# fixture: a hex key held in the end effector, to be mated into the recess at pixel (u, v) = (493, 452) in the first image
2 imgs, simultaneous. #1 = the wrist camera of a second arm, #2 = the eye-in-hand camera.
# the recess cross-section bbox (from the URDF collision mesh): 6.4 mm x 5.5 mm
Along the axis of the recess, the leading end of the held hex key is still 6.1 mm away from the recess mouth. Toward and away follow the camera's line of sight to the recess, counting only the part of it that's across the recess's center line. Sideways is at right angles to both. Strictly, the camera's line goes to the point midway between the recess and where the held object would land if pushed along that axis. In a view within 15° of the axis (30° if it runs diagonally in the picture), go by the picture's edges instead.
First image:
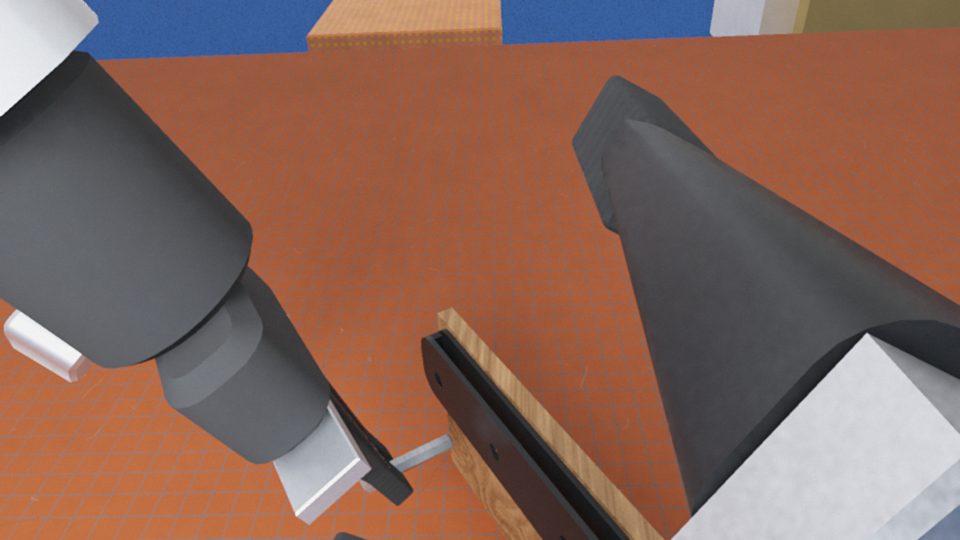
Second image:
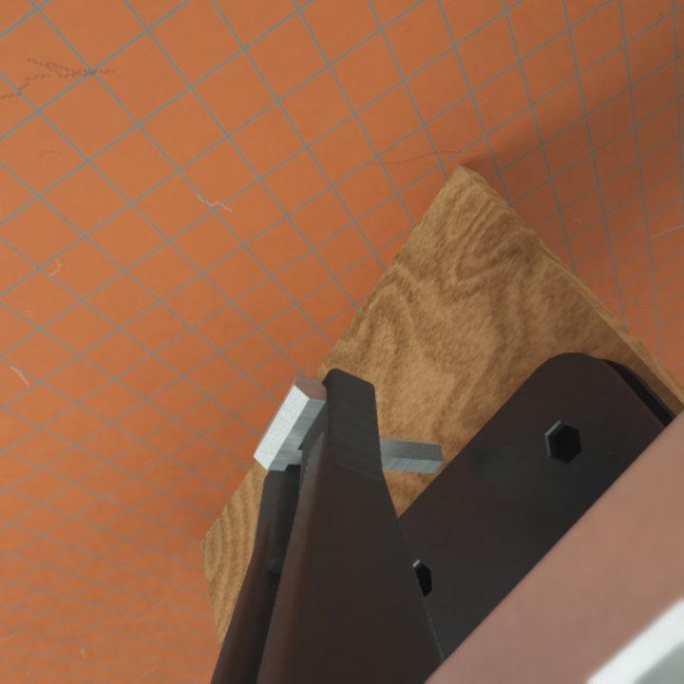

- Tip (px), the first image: [450, 441]
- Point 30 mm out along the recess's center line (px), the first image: [413, 493]
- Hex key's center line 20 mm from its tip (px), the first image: [400, 465]
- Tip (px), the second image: [433, 456]
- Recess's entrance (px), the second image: [419, 579]
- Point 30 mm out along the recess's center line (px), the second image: [283, 589]
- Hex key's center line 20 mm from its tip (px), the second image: [344, 449]
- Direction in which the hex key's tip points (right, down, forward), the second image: [0.81, 0.17, 0.56]
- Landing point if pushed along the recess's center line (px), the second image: [457, 458]
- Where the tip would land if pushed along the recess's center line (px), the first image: [464, 434]
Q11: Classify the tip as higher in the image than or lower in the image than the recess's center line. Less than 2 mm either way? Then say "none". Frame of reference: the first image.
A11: Higher
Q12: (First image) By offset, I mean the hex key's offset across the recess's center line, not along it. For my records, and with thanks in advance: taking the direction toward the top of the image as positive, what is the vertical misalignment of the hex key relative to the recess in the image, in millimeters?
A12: +10.1 mm
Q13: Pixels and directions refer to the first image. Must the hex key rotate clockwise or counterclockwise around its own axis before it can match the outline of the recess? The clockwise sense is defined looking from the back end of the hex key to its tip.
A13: Clockwise
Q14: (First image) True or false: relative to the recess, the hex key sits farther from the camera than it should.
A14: True
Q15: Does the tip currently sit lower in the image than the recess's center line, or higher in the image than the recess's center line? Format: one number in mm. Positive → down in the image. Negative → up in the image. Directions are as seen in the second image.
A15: -21.7
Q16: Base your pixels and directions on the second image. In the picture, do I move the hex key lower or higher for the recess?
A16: Move it lower in the picture.
